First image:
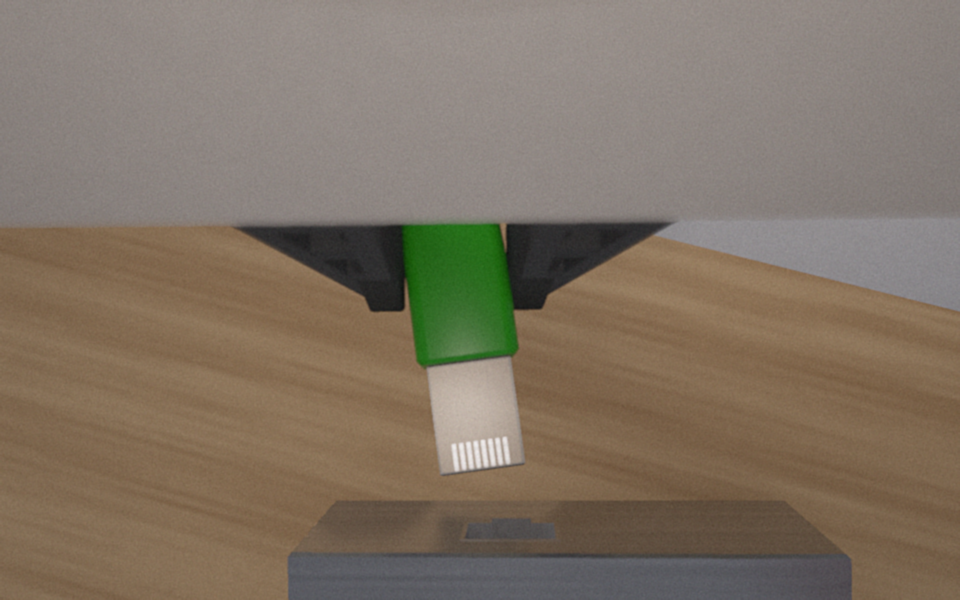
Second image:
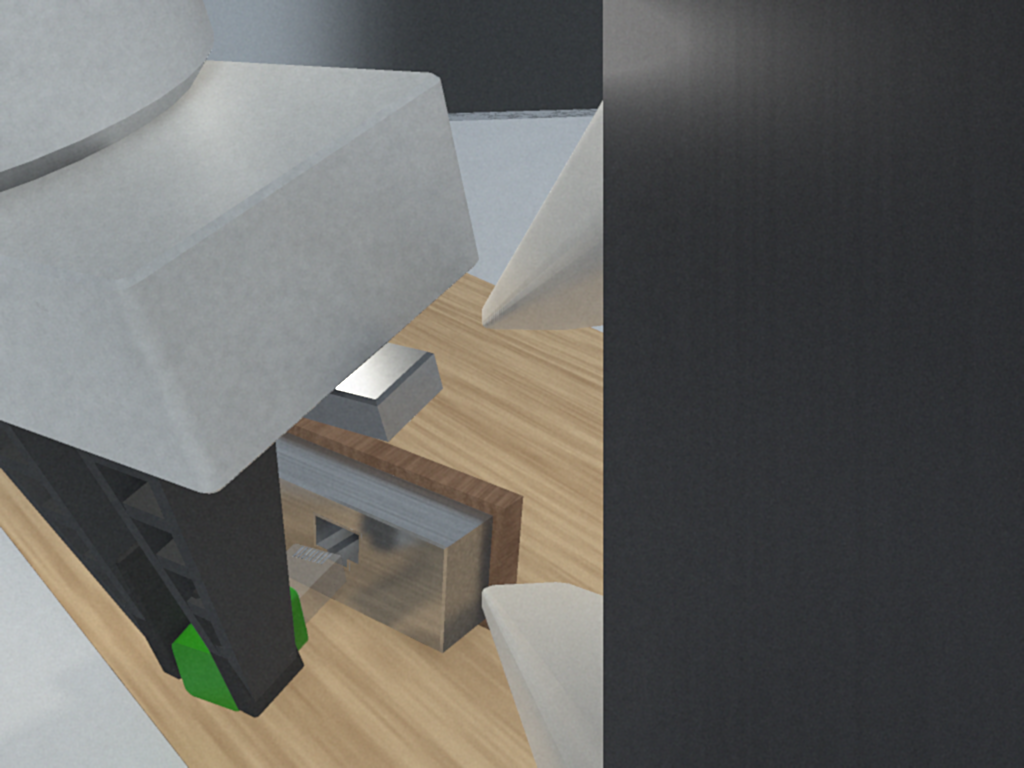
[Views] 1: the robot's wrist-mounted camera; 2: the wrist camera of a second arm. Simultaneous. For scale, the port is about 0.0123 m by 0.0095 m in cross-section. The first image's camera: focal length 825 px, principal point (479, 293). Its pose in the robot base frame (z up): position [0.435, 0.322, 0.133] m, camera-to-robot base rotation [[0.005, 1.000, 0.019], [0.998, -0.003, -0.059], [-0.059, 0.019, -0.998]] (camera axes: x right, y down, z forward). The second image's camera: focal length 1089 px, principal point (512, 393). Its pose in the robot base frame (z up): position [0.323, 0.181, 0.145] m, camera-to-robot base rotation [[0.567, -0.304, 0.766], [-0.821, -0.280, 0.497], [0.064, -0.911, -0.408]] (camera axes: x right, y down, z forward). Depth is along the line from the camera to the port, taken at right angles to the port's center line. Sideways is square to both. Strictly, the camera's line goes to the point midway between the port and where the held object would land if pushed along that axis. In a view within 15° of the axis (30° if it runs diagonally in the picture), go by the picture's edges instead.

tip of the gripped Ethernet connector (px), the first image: (482, 468)
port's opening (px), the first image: (510, 531)
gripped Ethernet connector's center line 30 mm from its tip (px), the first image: (454, 258)
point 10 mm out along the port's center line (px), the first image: (509, 459)
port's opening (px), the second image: (337, 539)
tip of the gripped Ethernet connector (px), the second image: (321, 561)
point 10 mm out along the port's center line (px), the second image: (304, 559)
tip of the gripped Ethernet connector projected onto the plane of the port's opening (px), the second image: (350, 543)
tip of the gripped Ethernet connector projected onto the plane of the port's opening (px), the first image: (483, 532)
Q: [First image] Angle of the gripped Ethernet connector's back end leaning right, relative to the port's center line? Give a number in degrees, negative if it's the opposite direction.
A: -7
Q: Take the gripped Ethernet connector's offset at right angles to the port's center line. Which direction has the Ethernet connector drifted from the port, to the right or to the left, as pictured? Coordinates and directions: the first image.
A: It has drifted to the left.
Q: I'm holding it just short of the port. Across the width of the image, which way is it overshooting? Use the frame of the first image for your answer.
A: To the left.
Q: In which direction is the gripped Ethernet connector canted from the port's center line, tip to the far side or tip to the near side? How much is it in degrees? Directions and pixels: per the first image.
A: near side, 9°
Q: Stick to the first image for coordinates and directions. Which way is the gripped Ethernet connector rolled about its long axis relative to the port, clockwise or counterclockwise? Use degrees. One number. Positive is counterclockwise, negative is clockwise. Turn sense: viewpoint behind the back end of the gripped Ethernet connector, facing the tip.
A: +5
